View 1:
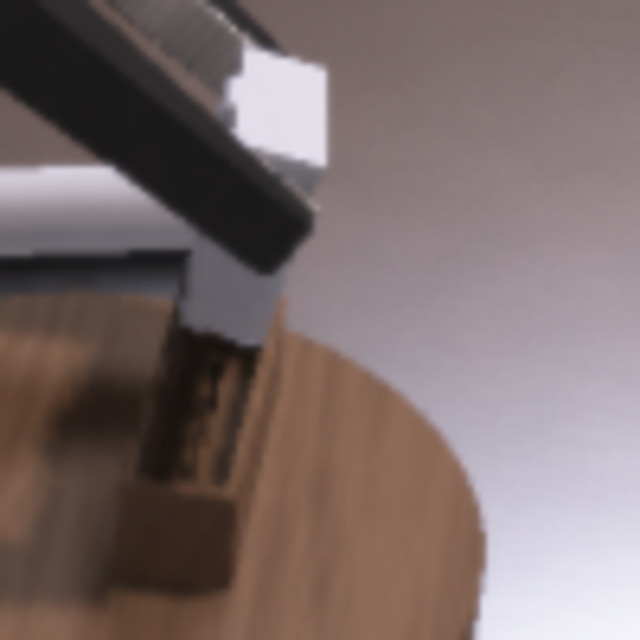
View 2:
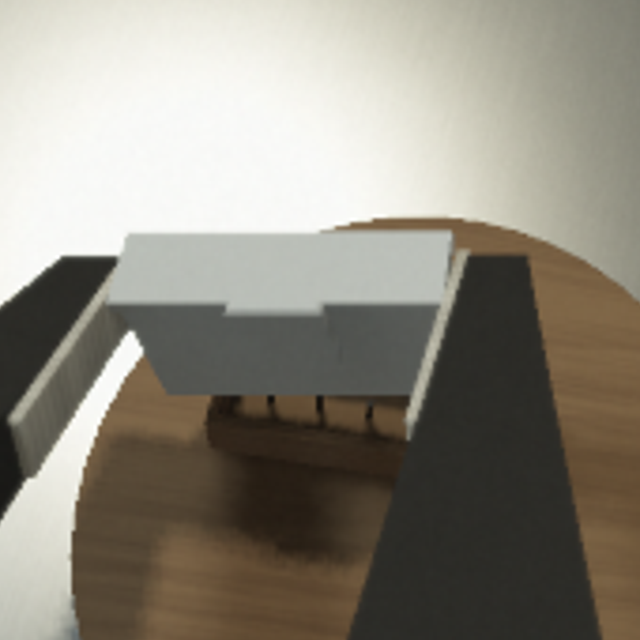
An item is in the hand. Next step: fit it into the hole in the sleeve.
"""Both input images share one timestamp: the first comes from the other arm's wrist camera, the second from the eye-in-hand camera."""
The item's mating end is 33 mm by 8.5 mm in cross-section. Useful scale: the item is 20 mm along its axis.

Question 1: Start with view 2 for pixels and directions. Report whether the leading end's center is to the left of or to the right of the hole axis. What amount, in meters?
0.0060 m left
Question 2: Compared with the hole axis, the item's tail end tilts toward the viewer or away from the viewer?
away
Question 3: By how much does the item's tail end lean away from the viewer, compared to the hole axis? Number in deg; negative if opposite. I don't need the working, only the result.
14
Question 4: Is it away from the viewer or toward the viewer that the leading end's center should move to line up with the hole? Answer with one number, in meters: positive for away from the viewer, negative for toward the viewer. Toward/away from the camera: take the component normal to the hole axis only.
-0.0016
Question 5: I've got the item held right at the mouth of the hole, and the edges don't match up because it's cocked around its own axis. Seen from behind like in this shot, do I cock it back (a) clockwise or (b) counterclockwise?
a
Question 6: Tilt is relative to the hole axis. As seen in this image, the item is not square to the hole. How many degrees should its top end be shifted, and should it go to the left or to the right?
12 degrees, to the right
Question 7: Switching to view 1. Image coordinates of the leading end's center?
[227, 278]
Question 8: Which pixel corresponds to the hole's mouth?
[207, 383]
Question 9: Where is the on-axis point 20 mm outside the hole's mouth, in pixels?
[216, 220]
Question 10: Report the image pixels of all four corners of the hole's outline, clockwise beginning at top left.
[190, 289], [273, 300], [226, 488], [133, 476]
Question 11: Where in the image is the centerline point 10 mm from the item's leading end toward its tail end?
[255, 190]
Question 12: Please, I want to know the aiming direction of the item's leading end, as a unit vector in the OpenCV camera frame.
[-0.28, 0.90, 0.34]
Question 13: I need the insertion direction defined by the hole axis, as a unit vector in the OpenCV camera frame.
[-0.04, 0.84, 0.54]
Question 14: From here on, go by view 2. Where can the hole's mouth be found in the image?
[370, 400]
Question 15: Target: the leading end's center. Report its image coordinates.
[320, 363]
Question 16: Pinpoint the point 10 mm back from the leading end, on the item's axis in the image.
[301, 316]
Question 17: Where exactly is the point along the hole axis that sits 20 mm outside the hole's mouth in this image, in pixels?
[376, 349]
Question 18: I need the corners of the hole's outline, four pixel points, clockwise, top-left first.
[237, 340], [515, 387], [503, 460], [218, 414]
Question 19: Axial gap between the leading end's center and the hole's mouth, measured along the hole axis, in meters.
0.0092 m
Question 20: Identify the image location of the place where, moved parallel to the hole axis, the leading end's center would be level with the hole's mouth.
[320, 386]
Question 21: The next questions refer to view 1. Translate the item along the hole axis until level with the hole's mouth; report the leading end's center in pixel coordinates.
[223, 351]
